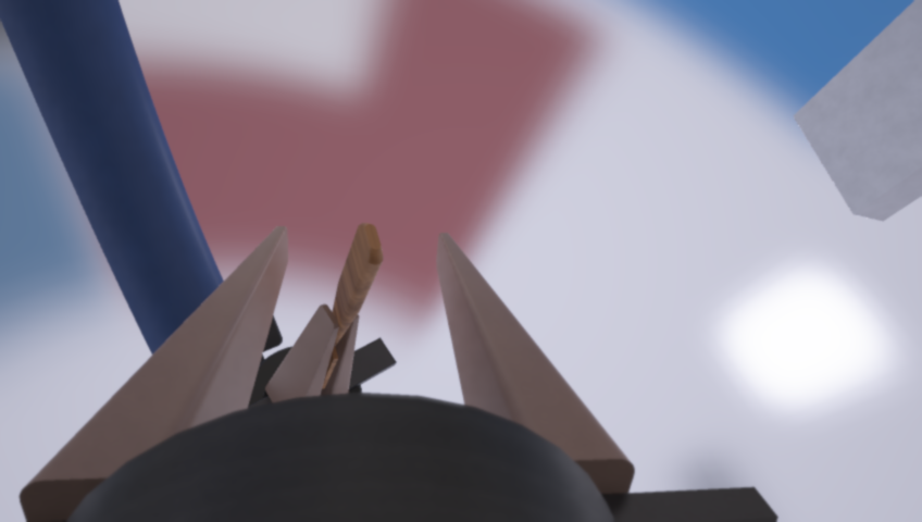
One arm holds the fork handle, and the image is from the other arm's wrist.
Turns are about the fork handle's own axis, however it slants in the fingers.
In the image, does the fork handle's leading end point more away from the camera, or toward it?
toward
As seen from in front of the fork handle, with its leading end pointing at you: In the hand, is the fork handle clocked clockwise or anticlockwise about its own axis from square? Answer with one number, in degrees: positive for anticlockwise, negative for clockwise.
-18
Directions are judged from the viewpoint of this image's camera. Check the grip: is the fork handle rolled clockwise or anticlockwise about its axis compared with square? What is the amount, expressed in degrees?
clockwise, 18 degrees
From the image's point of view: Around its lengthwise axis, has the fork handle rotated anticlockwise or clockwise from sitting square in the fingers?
clockwise
